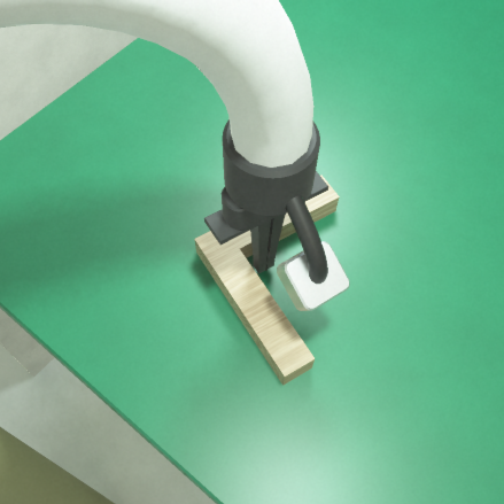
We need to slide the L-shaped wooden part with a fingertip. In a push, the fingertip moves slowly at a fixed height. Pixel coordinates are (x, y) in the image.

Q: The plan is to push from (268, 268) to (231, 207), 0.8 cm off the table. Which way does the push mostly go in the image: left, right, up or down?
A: up

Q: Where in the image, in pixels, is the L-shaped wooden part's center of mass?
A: (264, 264)

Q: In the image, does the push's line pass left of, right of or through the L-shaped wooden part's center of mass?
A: Through it

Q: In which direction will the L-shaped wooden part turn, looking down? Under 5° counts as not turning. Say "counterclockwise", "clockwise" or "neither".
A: neither
